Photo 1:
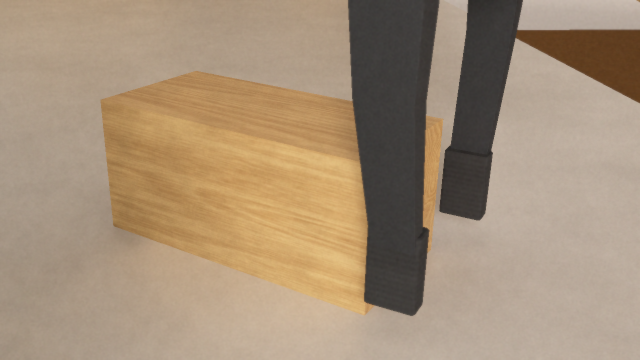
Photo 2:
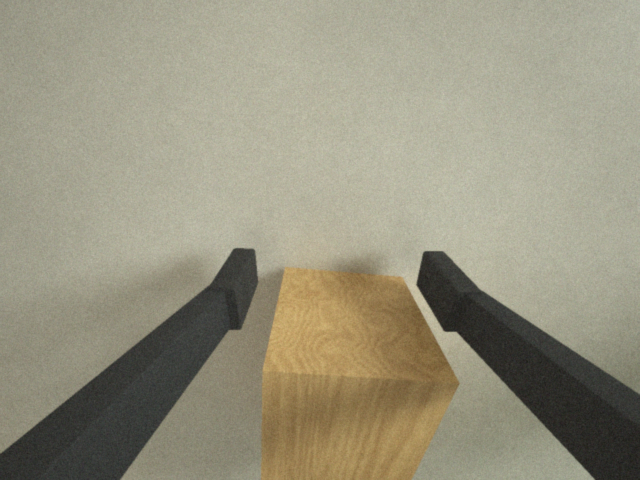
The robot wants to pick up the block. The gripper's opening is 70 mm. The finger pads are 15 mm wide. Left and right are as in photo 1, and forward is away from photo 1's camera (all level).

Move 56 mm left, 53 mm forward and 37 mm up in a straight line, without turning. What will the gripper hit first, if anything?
The block
